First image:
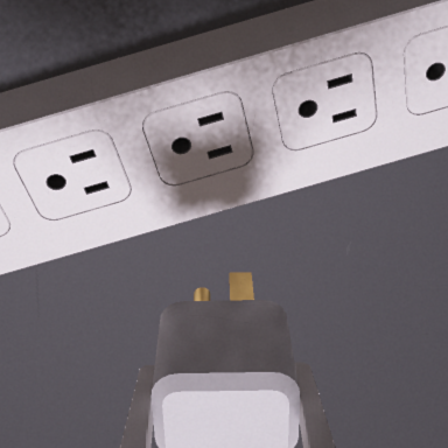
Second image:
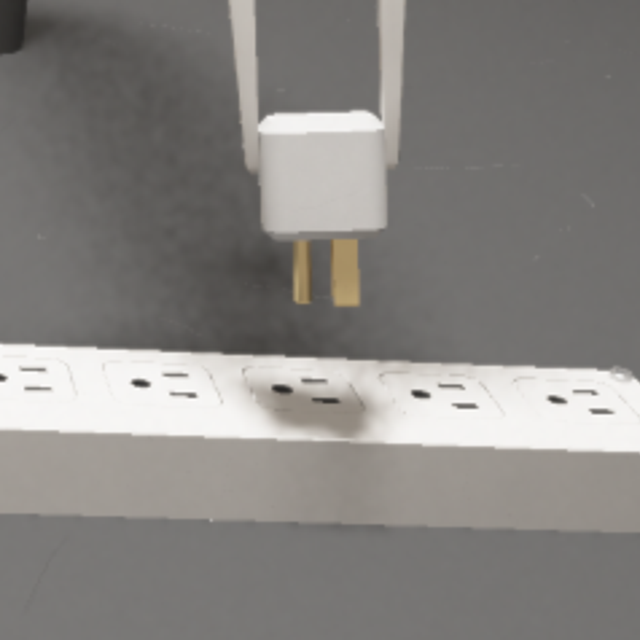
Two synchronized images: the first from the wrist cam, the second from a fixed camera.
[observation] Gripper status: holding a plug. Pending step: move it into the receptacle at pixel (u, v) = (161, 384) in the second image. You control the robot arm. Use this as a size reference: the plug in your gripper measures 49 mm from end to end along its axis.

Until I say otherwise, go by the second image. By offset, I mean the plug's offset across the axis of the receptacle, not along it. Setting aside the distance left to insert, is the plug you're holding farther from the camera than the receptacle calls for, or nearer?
Nearer

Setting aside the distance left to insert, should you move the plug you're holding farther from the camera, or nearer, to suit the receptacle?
Farther

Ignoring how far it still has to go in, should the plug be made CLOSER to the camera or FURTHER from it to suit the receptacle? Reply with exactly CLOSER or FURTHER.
FURTHER

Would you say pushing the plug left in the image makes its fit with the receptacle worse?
No

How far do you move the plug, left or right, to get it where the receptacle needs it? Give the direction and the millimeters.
41.1 mm left

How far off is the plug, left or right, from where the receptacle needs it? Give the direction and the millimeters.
41.1 mm right

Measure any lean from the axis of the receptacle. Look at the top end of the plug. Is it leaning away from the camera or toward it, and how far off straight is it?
Away from the camera, 10 degrees

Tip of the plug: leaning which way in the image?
Right

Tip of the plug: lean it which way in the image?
Left

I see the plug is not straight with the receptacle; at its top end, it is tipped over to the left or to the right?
It is tipped to the left.
